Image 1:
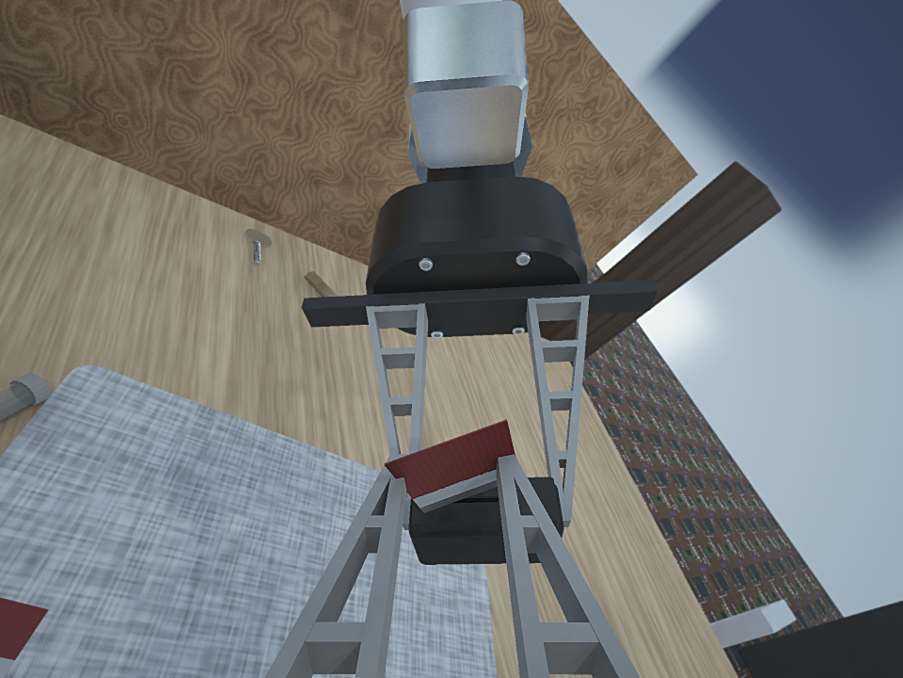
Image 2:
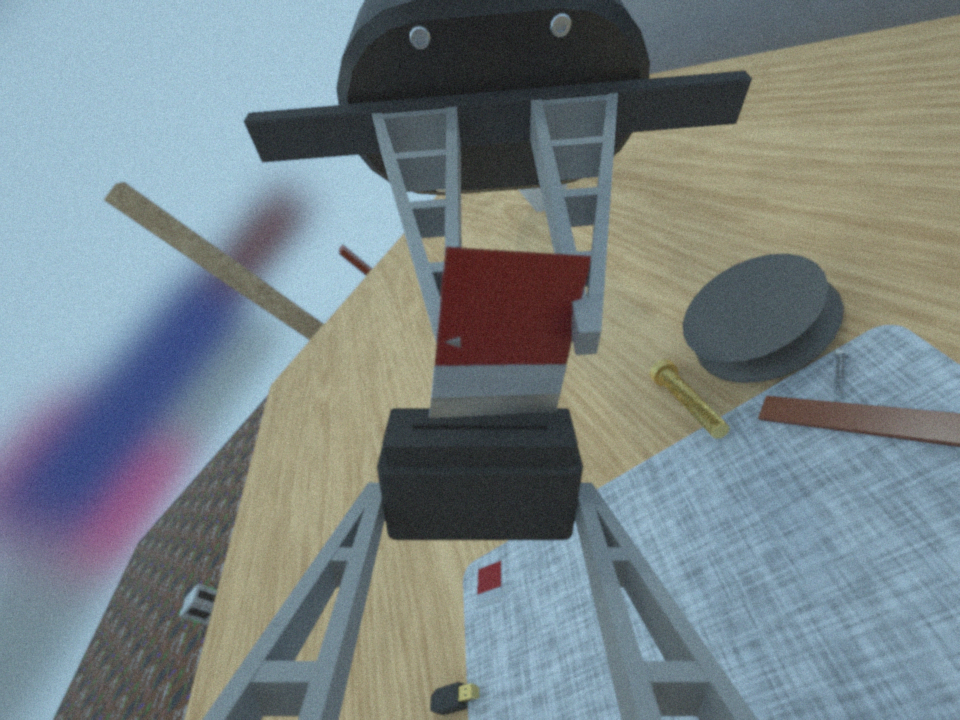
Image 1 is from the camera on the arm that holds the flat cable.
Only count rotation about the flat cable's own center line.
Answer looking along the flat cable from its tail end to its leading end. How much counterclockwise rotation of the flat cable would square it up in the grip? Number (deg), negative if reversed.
-16

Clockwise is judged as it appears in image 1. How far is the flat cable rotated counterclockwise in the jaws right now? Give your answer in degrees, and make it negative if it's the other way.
+16

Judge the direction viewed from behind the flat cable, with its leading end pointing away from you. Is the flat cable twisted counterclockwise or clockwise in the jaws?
Counterclockwise

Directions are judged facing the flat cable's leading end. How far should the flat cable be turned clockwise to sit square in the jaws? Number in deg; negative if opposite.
-16

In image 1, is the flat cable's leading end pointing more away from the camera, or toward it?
Away
